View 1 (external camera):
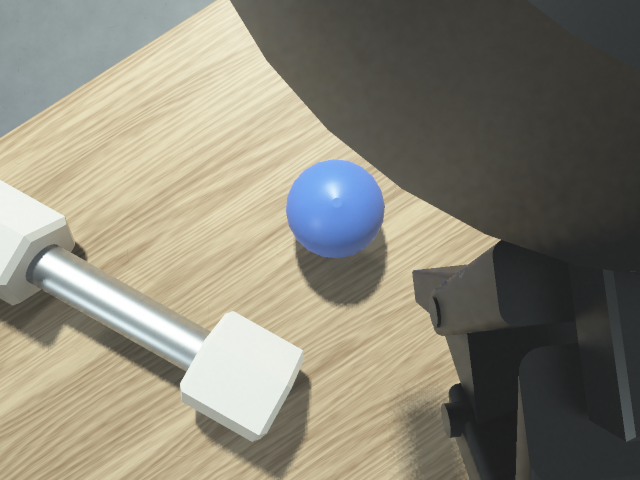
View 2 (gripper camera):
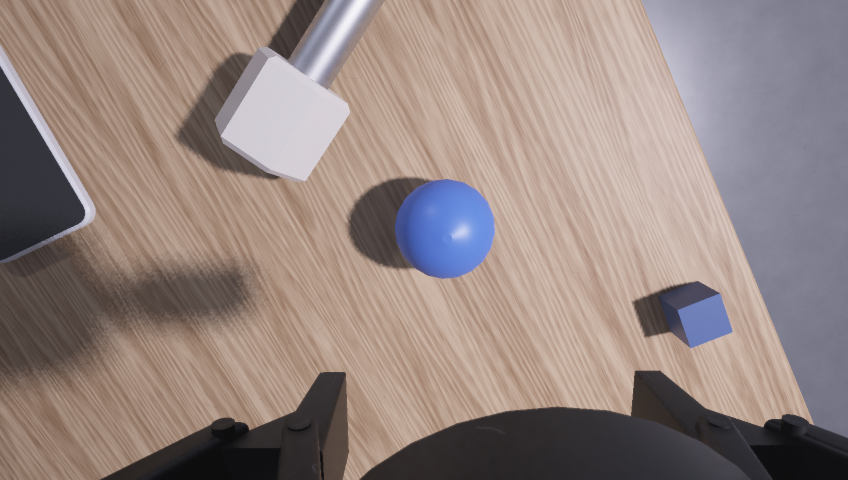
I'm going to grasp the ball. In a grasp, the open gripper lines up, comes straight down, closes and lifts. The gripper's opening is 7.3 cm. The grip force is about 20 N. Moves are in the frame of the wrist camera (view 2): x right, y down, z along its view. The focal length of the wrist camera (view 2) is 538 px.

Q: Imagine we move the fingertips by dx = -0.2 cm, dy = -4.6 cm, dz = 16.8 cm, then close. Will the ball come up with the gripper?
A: Yes

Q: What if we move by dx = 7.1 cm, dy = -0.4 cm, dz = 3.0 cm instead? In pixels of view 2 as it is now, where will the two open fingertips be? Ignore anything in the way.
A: (588, 371) and (821, 369)

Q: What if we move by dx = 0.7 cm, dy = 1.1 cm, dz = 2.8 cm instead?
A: (383, 420) and (619, 419)

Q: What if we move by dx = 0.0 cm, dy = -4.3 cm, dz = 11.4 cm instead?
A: (382, 243) and (537, 242)

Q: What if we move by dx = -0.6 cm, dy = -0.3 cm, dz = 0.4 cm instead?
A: (328, 398) and (603, 396)
